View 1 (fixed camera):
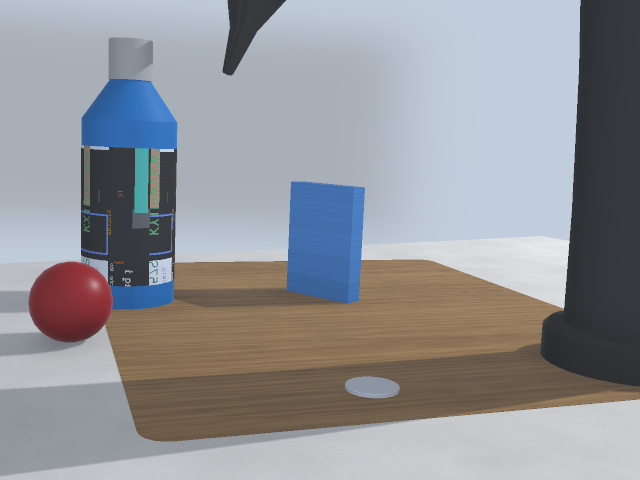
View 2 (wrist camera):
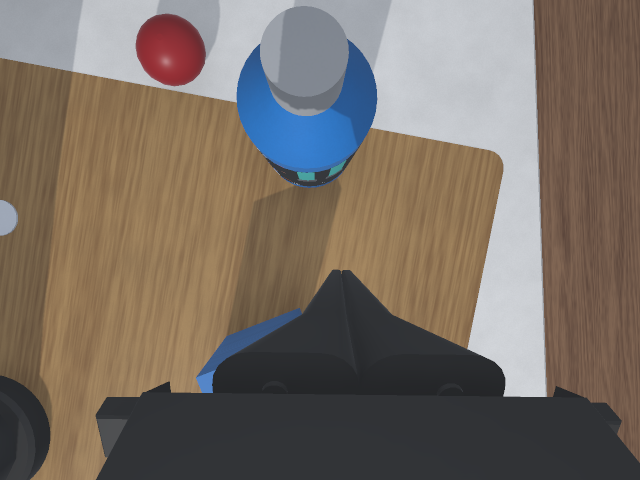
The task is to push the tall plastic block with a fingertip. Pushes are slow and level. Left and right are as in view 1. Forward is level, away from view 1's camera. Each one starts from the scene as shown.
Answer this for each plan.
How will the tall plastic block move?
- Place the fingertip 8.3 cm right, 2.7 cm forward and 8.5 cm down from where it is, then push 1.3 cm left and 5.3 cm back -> It starts to tip over.
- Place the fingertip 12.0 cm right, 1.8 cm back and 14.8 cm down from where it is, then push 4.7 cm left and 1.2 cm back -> It slides, and turns clockwise by about 45° (seen from above).
